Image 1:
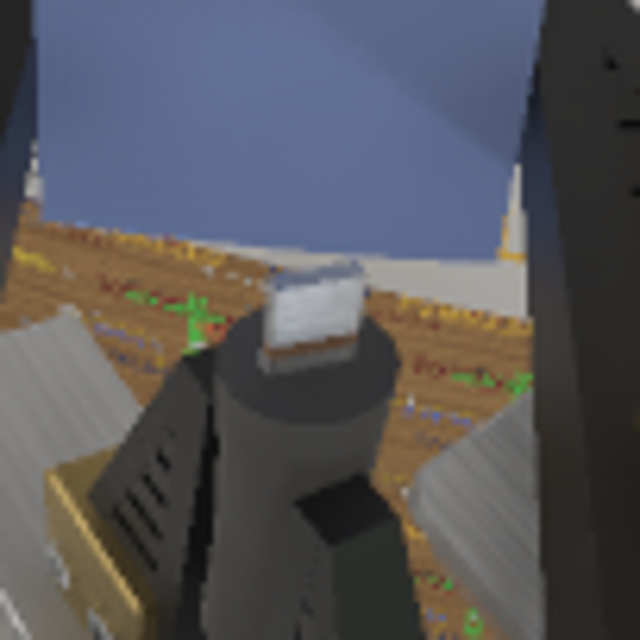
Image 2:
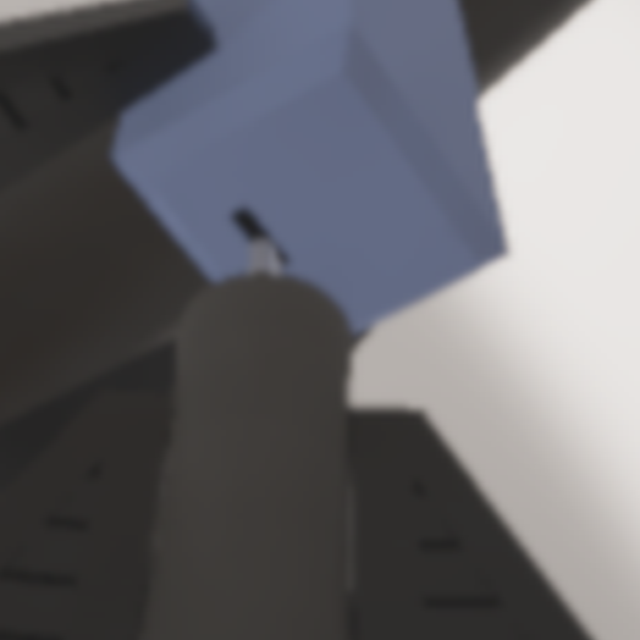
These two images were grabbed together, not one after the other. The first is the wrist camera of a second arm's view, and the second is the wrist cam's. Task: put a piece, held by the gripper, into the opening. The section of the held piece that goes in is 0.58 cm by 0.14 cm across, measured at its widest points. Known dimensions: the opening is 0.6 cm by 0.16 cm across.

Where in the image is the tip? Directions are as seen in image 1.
(317, 275)
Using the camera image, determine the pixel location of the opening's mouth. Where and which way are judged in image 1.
(295, 200)
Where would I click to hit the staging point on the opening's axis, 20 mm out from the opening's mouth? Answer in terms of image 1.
(273, 432)
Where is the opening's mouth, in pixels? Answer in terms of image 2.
(260, 238)
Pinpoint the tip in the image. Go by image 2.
(270, 273)
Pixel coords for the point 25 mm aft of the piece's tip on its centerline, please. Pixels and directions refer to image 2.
(252, 555)
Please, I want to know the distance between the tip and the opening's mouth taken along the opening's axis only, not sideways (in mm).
8 mm
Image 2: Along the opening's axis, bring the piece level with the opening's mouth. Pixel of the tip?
(273, 208)
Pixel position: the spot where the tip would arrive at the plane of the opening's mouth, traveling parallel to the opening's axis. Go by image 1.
(328, 176)
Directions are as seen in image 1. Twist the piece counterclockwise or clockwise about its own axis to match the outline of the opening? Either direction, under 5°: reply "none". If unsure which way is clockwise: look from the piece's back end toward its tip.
counterclockwise
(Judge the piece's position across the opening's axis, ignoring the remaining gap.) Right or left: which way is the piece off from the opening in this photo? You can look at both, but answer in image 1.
It's off to the right.
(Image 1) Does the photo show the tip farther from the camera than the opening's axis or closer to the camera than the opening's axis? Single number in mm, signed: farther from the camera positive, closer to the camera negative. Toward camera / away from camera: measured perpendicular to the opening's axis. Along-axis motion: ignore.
2
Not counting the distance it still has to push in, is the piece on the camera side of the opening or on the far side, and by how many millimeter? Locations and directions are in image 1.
On the far side, 2 mm.
